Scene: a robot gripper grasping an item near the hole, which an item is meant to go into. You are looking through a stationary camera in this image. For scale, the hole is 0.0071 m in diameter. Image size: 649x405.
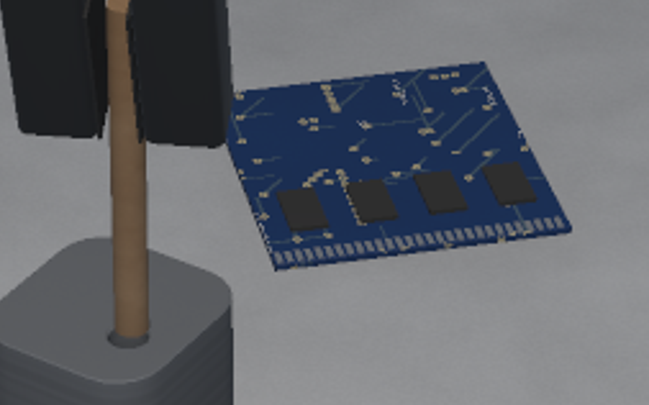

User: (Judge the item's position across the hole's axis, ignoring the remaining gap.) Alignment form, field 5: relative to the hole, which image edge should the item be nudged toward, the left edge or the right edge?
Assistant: Left edge
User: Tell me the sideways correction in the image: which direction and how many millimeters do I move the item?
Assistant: Left, 0.7 mm
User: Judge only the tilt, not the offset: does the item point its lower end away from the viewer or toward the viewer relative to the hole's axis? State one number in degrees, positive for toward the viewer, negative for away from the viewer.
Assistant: 1
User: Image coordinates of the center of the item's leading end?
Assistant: (131, 327)
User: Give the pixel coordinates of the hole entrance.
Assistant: (128, 335)
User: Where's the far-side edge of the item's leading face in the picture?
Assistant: (131, 317)
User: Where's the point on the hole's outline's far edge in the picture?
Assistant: (127, 323)
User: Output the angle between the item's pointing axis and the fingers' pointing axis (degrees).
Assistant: 20
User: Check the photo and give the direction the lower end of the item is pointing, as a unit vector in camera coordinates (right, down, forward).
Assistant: [0.02, 0.81, 0.58]
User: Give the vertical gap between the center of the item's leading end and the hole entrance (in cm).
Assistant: 0.17
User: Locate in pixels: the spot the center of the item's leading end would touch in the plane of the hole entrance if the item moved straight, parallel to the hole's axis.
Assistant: (132, 335)
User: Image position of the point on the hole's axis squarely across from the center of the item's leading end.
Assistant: (127, 327)
